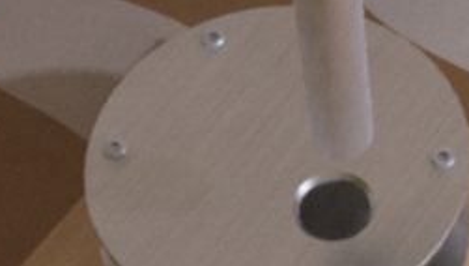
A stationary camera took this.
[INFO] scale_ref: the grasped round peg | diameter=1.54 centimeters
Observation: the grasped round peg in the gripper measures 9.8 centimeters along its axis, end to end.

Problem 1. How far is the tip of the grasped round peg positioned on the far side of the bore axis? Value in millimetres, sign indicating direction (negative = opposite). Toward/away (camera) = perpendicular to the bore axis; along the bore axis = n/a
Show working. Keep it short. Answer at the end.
Leading end at (342, 139), bore at (334, 206)
Gap along the axis ≈ 30.2 mm
Pushed straight in, it lands at (348, 206)
Its miss has a component of 2.1 px towards the camera
Scale that way ≈ 3.27 px/mm
Offset = 2.1 / 3.27 = 0.6 mm
Answer: -0.6
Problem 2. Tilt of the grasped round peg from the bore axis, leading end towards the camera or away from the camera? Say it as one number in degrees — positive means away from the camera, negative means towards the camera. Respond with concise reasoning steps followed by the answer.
Leading end at (342, 139)
50 mm back along its center line: (329, 15)
If it were straight, that would be at (330, 12)
The difference has a component of 2.0 px towards the camera
At about 3.46 px/mm, that's 2.0 / 3.46 = 0.6 mm
Its top leans asin(0.6 / 50) = 1° that way, so its leading end points away from the camera
Answer: 1
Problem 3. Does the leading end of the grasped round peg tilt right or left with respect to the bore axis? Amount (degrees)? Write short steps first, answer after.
Leading end at (342, 139)
50 mm back along its center line: (329, 15)
If it were straight, that would be at (330, 12)
The difference has a component of 1.2 px left
At about 4.43 px/mm, that's 1.2 / 4.43 = 0.3 mm
Its top leans asin(0.3 / 50) = 0° that way
Answer: 0 degrees
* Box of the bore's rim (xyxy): [297, 175, 370, 236]
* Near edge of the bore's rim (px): (337, 236)
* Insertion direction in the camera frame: [-0.02, 0.63, 0.78]
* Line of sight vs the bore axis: 33 degrees
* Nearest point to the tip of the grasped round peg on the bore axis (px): (327, 138)
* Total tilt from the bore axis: 1 degree
